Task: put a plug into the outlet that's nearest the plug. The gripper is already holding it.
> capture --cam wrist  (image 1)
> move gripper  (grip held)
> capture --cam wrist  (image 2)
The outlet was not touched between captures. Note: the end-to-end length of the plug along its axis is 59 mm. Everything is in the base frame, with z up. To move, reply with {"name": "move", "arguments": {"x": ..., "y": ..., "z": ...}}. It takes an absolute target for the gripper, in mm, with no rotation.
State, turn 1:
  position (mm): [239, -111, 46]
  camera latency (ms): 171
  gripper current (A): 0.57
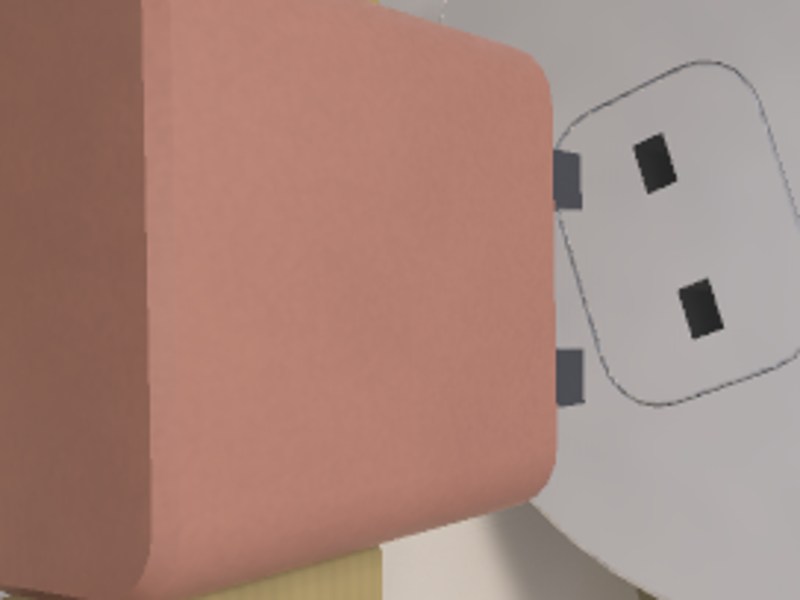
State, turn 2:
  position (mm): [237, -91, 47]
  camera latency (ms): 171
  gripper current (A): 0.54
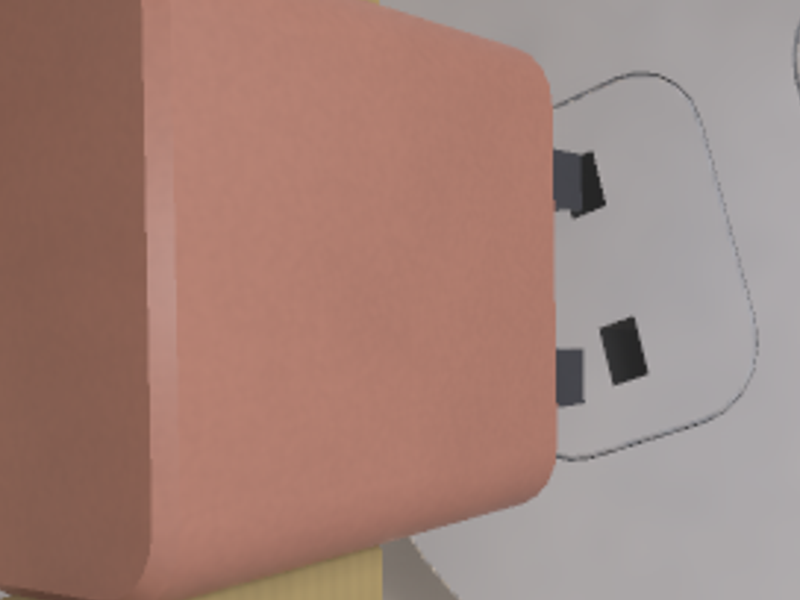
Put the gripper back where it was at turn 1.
{"name": "move", "arguments": {"x": 239, "y": -111, "z": 46}}
